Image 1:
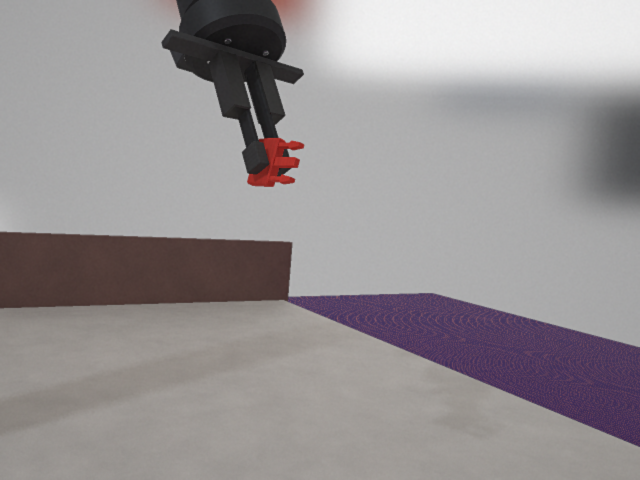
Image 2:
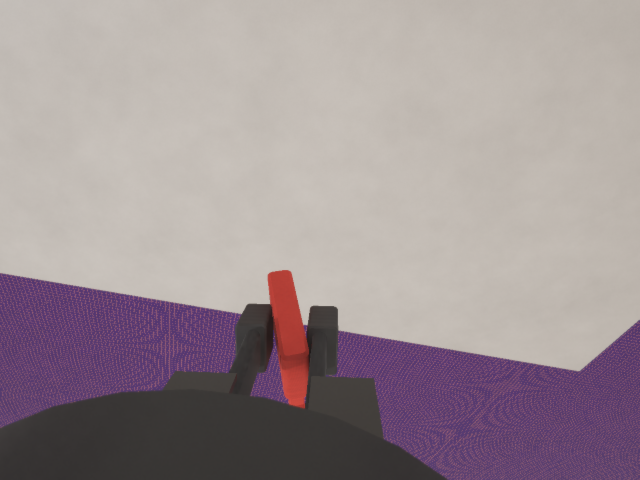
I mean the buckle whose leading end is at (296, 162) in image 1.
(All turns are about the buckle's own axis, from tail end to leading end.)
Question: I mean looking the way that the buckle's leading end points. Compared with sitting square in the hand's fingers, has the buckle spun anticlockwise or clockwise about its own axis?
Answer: Anticlockwise

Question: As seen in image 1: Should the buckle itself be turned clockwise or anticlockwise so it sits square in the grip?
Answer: Anticlockwise

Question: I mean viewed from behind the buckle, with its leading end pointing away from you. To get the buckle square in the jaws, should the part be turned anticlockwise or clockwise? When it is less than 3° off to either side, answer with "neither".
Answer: Clockwise
